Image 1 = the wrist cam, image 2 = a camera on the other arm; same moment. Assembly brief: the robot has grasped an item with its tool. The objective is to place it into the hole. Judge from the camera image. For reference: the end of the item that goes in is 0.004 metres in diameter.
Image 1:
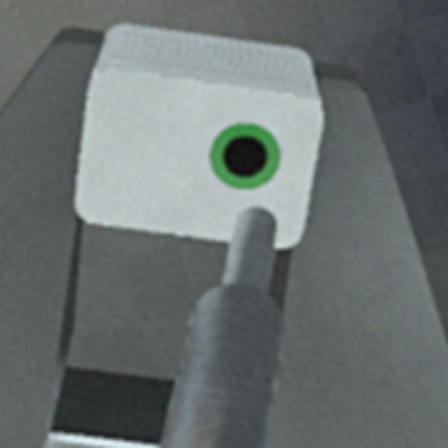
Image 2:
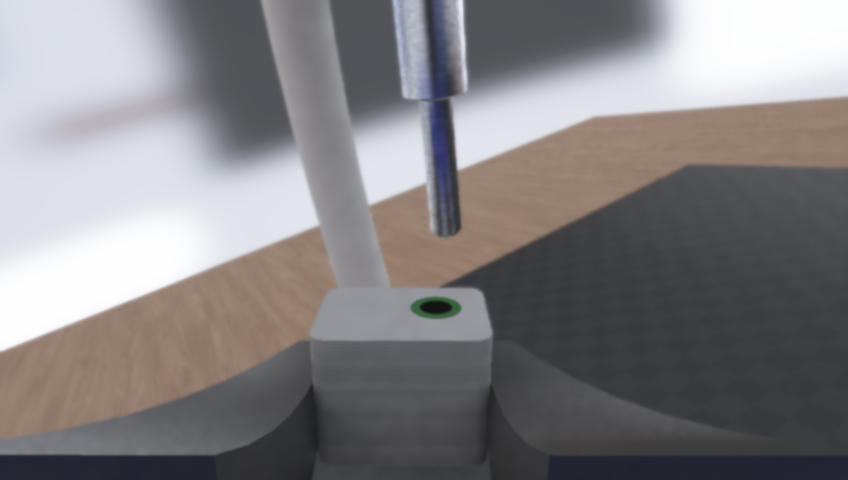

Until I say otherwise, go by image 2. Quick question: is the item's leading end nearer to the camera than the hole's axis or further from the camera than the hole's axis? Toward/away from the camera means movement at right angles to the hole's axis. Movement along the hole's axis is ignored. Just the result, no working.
nearer
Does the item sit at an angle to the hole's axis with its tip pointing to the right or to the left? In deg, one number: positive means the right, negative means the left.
5
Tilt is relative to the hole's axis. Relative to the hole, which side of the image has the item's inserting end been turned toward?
Right
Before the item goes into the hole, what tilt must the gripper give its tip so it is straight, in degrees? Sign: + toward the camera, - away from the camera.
+7°
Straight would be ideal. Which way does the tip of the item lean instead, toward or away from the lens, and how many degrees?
Away from the lens, 7°
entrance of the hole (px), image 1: [245, 156]
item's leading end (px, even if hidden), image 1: [256, 222]
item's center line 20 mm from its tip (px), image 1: [235, 337]
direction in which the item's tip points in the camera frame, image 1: [0.11, -0.42, 0.90]
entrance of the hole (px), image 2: [435, 307]
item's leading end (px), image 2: [446, 233]
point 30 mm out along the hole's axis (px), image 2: [437, 88]
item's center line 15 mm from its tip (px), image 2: [437, 118]
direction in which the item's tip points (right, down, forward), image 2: [0.09, 0.91, 0.41]
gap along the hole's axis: 11.8 mm
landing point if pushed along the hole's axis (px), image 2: [445, 314]
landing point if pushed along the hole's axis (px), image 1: [254, 179]
